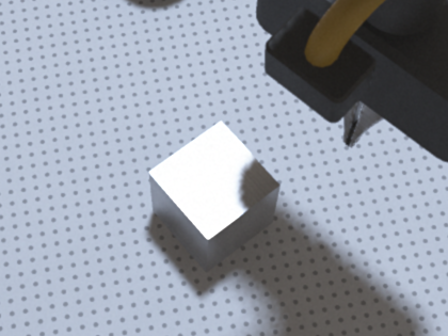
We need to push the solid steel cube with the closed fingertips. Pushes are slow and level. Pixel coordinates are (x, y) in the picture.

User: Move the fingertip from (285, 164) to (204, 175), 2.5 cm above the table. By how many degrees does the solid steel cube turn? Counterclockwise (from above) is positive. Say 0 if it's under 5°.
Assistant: 28
